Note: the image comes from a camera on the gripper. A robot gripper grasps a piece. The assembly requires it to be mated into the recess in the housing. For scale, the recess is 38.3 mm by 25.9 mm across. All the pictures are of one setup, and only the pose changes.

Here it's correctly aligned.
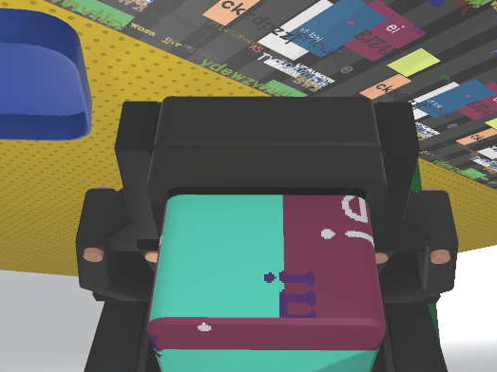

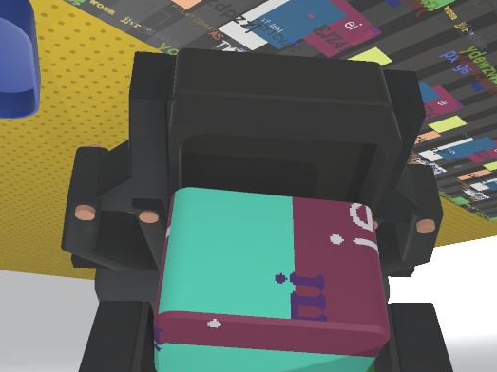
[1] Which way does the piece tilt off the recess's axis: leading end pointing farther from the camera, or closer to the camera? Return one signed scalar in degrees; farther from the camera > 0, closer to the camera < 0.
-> 0
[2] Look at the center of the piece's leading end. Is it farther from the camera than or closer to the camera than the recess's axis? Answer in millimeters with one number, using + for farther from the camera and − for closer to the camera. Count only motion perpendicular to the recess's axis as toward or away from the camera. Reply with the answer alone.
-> 3.8
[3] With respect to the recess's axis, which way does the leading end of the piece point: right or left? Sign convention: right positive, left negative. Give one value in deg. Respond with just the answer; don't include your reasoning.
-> 3
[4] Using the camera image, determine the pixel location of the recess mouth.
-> [279, 187]
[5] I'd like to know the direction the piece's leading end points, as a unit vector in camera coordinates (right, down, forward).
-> [0.01, -0.78, 0.63]

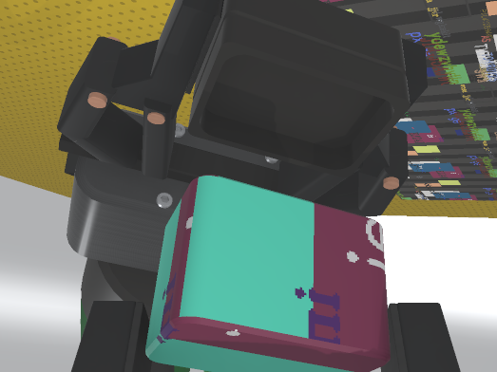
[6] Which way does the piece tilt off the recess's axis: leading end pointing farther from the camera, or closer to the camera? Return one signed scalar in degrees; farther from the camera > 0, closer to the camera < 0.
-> -2
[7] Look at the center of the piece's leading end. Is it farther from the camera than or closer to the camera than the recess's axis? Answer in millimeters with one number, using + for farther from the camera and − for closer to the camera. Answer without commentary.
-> -3.0
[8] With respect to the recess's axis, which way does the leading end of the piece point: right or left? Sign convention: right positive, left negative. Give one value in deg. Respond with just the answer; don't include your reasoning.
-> 0
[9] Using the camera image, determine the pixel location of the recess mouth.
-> [294, 118]
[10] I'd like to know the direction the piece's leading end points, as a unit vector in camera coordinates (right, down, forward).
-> [0.05, -0.86, 0.51]

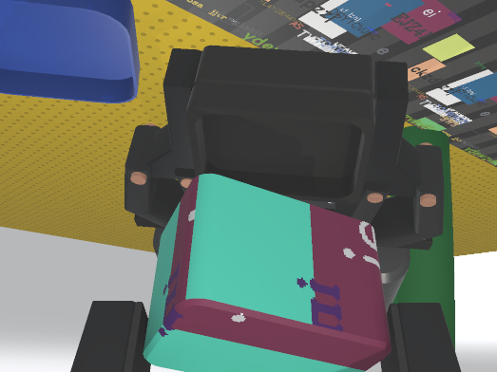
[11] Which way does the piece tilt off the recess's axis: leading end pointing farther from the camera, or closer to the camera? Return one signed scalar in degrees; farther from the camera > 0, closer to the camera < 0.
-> 2
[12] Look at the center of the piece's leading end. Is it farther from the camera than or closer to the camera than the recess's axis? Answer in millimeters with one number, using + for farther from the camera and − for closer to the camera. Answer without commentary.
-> -11.0
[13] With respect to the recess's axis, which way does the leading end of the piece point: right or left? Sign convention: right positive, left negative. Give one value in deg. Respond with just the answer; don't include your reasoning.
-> -5
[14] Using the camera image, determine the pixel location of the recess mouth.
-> [278, 159]
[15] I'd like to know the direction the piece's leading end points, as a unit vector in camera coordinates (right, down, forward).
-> [0.01, -0.78, 0.63]

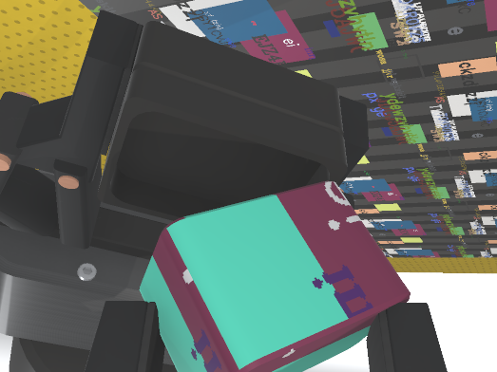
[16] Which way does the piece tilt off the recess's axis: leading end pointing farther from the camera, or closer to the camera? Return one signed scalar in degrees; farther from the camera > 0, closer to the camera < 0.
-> -11
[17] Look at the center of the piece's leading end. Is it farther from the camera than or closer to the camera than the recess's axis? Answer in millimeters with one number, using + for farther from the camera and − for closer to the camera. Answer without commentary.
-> 1.0
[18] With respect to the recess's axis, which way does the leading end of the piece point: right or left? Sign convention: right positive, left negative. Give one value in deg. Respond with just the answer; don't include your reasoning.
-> -30
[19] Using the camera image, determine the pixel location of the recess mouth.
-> [218, 183]
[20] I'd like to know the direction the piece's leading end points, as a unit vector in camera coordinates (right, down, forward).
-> [-0.48, -0.79, 0.38]

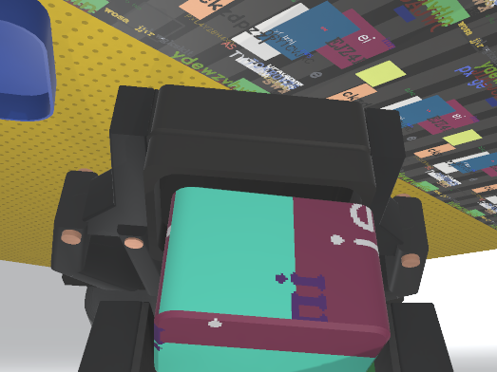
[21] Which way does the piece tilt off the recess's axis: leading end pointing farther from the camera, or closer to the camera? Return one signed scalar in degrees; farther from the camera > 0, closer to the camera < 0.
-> 0
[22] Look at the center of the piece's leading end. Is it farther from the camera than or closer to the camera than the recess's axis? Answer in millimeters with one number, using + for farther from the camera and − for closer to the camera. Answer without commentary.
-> -1.3
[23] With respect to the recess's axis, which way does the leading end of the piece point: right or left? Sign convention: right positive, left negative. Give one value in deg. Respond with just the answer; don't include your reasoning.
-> 0
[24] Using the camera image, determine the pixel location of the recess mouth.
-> [254, 225]
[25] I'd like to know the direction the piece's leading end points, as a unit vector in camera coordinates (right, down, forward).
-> [0.01, -0.78, 0.63]

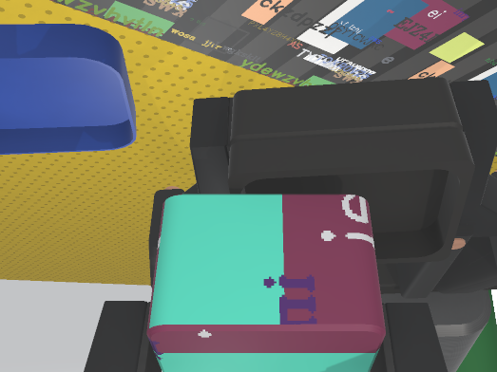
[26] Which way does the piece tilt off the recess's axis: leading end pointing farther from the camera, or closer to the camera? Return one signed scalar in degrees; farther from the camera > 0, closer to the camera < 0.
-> -4
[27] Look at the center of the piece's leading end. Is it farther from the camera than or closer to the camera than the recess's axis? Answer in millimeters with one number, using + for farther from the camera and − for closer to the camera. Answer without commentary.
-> 0.1
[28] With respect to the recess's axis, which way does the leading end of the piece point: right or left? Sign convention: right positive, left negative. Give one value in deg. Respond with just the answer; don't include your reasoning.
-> 0
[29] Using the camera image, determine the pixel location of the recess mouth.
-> [347, 221]
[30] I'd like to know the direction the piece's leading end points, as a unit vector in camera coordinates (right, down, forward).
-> [0.00, -0.82, 0.58]

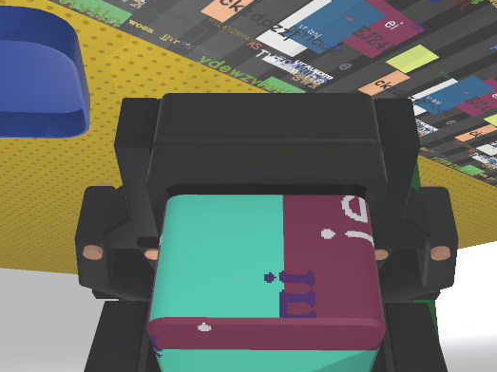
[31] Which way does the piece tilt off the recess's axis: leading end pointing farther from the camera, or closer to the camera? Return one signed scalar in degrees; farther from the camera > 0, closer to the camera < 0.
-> 0
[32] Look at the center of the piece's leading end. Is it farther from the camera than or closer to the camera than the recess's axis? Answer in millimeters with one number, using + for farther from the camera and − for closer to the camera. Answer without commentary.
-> 0.6
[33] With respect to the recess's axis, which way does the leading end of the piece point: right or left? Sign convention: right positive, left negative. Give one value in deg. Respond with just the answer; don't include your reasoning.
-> 0
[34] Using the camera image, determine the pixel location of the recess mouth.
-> [266, 229]
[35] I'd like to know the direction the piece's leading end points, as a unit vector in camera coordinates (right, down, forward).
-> [0.01, -0.78, 0.63]
